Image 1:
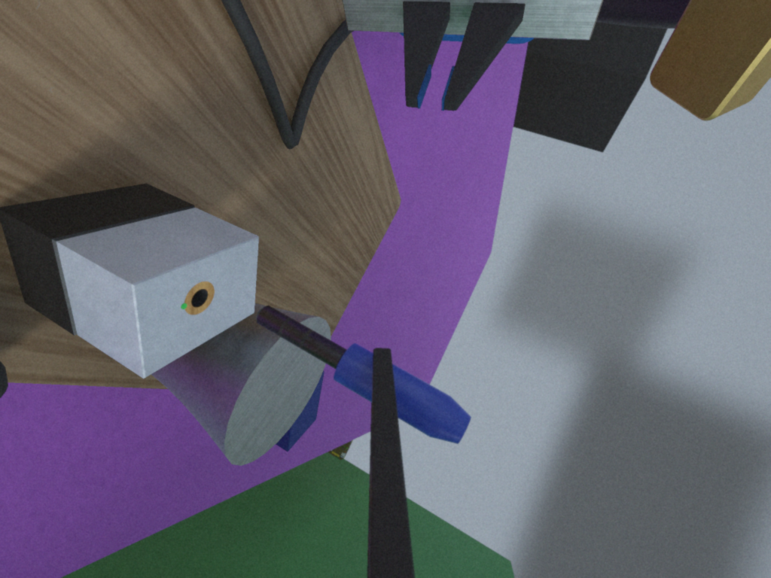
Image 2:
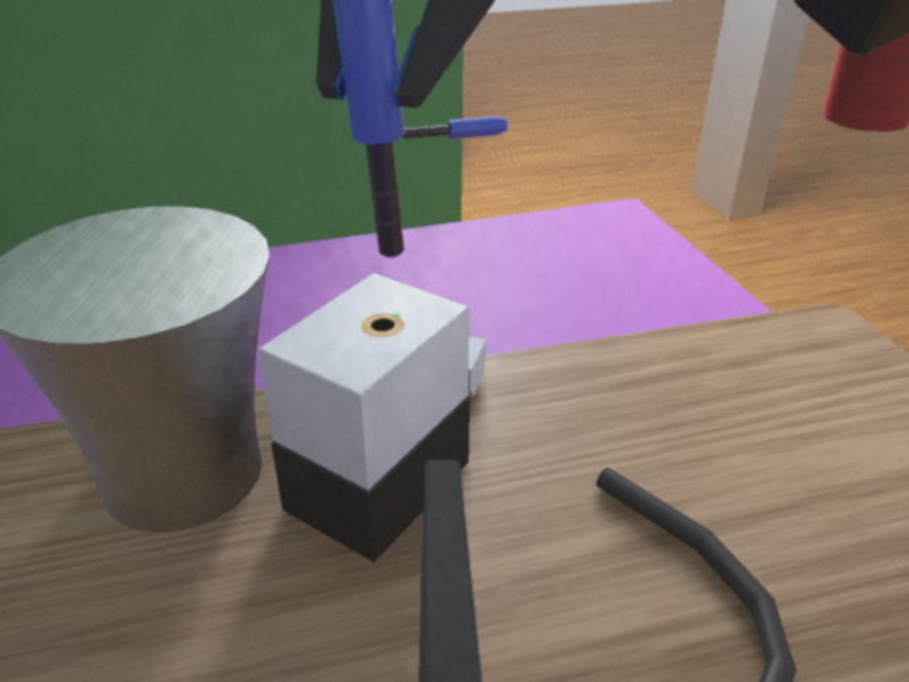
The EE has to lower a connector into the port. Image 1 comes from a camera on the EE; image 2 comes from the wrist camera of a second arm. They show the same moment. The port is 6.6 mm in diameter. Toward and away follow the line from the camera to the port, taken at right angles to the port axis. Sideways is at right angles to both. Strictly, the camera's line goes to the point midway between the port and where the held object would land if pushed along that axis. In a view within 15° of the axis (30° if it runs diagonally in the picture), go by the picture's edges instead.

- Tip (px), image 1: (261, 313)
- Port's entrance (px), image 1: (199, 298)
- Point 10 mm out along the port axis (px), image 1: (223, 310)
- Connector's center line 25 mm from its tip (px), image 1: (330, 353)
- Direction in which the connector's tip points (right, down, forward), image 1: [-0.87, -0.44, 0.23]
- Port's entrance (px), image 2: (382, 325)
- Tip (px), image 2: (392, 253)
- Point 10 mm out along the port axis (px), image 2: (380, 292)
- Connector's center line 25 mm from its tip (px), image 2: (380, 156)
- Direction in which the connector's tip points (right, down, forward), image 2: [0.06, 0.84, 0.54]
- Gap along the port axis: 24 mm
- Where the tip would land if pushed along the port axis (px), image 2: (395, 333)
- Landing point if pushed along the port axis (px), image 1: (203, 282)
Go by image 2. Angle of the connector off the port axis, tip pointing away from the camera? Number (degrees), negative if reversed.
-1.5
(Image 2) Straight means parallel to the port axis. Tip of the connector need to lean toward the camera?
No
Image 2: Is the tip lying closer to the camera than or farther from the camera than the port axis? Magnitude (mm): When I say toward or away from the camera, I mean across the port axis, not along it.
4 mm closer
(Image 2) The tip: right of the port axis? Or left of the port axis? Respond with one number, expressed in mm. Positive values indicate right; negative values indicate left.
+3
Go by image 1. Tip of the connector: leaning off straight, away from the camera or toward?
Toward
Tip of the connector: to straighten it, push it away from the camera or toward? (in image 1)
Away
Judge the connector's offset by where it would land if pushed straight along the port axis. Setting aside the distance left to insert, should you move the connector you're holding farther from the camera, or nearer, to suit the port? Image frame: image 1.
Farther
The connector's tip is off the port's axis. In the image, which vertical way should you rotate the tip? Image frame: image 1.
Down
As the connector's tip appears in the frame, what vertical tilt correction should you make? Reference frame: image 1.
Tip tilted down
